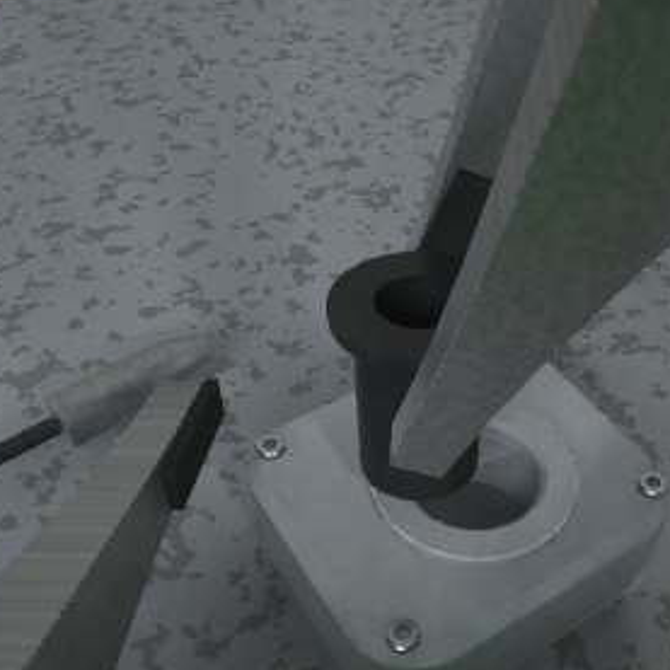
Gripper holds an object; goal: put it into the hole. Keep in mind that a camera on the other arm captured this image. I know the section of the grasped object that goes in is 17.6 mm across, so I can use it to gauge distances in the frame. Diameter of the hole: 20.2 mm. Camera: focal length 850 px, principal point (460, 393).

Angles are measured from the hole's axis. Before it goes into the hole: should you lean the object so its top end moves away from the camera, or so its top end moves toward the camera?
toward
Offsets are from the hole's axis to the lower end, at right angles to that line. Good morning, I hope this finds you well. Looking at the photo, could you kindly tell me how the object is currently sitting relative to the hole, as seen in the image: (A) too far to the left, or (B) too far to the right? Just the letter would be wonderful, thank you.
A
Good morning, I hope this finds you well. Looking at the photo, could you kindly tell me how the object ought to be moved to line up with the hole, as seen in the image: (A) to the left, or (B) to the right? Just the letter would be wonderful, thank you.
B
